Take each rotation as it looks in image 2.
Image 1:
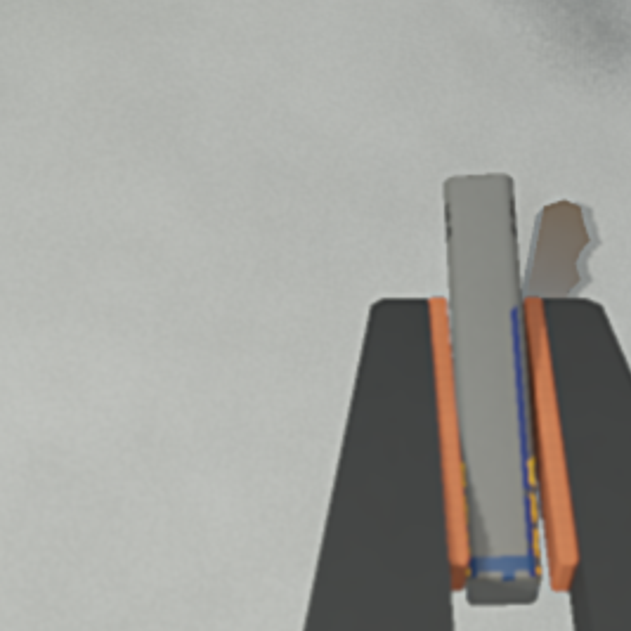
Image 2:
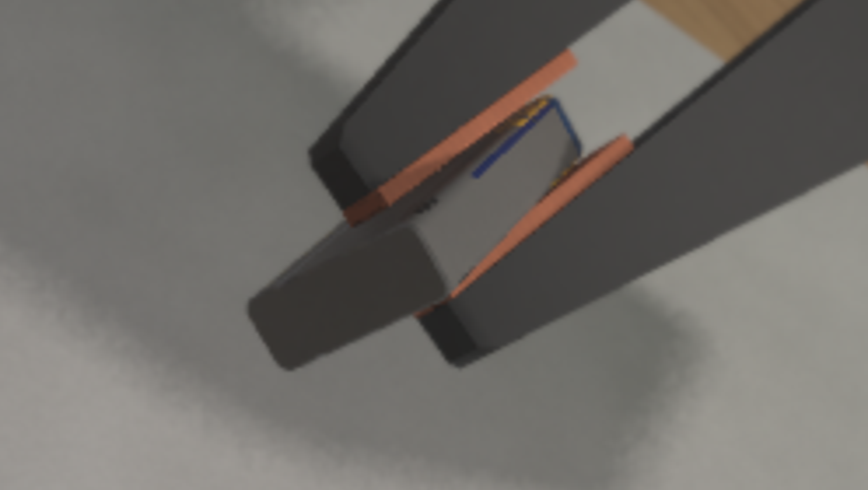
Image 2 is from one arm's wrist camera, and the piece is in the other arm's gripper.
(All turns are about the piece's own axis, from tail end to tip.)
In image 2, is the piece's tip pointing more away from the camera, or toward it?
Toward
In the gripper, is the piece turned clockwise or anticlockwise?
Clockwise
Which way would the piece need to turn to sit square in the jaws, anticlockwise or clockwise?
Anticlockwise
